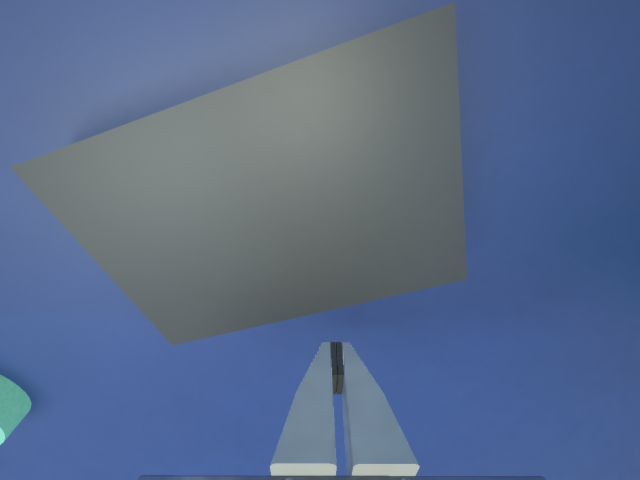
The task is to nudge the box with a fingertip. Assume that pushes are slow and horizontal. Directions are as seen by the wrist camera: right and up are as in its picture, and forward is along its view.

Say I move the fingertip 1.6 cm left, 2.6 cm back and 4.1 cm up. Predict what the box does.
It slides along with almost no turn.
